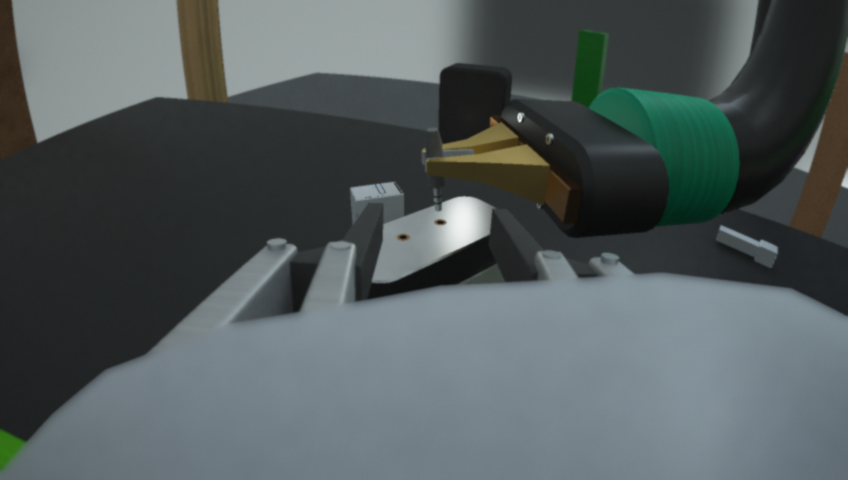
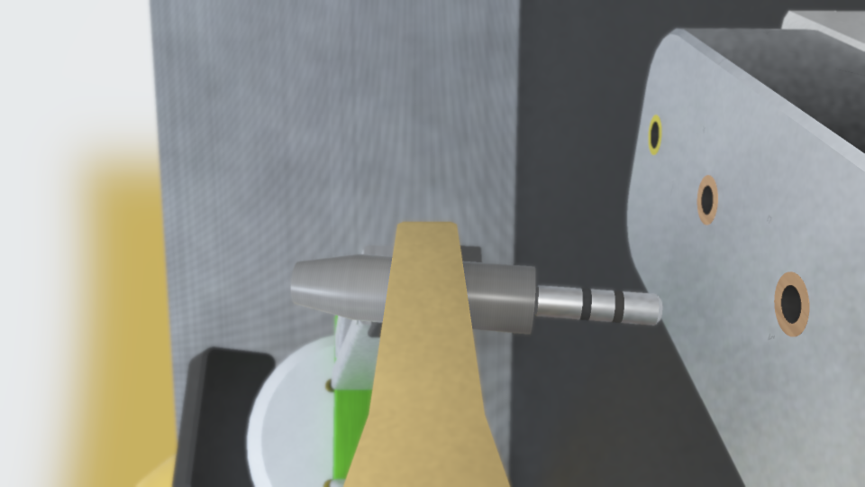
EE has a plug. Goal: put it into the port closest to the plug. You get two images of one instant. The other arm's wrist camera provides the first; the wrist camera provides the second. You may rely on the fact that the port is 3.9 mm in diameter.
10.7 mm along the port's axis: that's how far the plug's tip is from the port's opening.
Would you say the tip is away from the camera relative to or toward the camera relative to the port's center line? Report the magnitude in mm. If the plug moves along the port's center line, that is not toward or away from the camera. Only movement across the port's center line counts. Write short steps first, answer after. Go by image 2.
Image 2: tip at (659, 309), port at (791, 304)
Image 1: tip at (438, 210), port at (440, 222)
Let g be the gap along the axis, d the offset away from image 2's camera, and s the offset downward in image 2
s ≈ 0.6 mm
In image 2 it looks 12.9 mm out along the axis: 0.88 g + 0.47 d = 12.9
In image 1 it looks 5.7 mm out along the axis: 0.87 g - 0.48 d - 0.11 s = 5.7
Solving: g = 10.7 mm, d = 7.4 mm
=> 7.4 mm away

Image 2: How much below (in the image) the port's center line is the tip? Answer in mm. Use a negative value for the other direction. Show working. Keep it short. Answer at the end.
Tip at (659, 309), port at (791, 304)
Gap along the axis ≈ 10.7 mm
Pushed straight in, it lands at (755, 310)
Its miss has a component of 5.8 px down in the image
Scale that way ≈ 9.55 px/mm
Offset = 5.8 / 9.55 = 0.6 mm
=> 0.6

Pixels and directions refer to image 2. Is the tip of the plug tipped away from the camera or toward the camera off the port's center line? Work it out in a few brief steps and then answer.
If it were straight, the plug would be seen about 71° from end-on
It's seen about 76° from end-on
Its tail end leans 76 - 71 = 5° away from the camera, so its tip points toward the camera
=> Toward

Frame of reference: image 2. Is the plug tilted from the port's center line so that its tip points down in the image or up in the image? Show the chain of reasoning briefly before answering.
Tip at (659, 309)
30 mm back along its center line: (391, 289)
If it were straight, that would be at (388, 309)
The difference has a component of 20.6 px up in the image
At about 8.95 px/mm, that's 20.6 / 8.95 = 2.3 mm
Its tail end leans asin(2.3 / 30) = 4° that way, so its tip points down in the image
=> Down
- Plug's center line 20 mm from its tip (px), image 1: (435, 172)
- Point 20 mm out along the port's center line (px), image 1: (441, 186)
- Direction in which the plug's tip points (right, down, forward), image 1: [0.08, 0.82, 0.57]
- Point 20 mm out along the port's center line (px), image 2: (591, 304)
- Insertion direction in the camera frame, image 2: [1.00, 0.00, 0.01]
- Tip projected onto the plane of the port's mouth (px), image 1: (438, 229)
